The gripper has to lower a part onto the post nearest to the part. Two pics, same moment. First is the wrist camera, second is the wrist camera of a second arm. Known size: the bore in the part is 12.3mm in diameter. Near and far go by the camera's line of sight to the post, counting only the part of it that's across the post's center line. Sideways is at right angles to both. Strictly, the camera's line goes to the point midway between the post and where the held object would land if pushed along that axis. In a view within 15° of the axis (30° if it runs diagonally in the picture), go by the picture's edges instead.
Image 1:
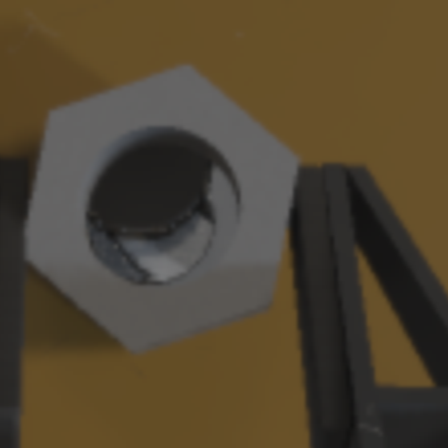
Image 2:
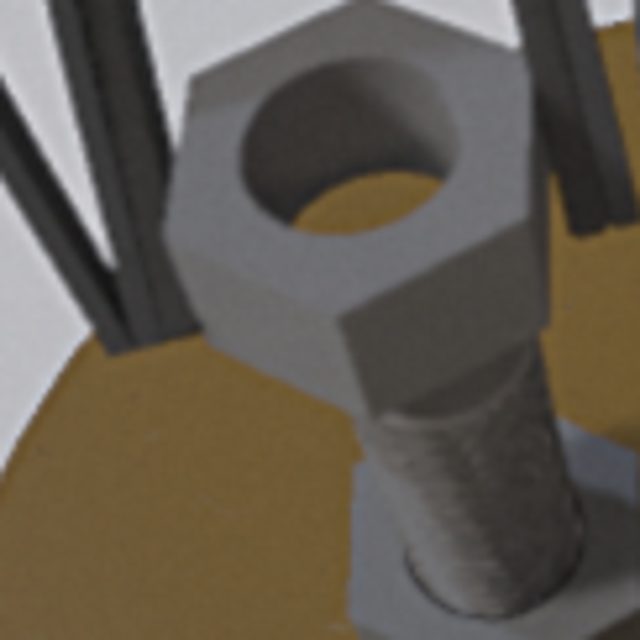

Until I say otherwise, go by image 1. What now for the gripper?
Tilt the part's top 5° up in the image, pivoting on its bottom. Move the part 1.8 mm left and 5.0 mm up in the image. Then guide it straight on.
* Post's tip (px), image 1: [139, 162]
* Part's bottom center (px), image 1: [162, 219]
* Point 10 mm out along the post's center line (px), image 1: [135, 135]
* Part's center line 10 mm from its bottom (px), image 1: [159, 206]
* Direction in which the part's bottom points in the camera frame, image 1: [0.10, 0.11, 0.99]
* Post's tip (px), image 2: [431, 334]
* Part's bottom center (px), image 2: [383, 258]
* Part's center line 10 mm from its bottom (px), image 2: [350, 146]
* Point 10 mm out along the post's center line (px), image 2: [403, 238]
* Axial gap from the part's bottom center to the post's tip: 1.0 mm
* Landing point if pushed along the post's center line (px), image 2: [386, 267]
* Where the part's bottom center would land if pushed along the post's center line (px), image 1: [162, 221]

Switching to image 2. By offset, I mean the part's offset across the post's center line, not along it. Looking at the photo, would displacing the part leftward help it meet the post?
No

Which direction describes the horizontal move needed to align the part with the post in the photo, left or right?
Right
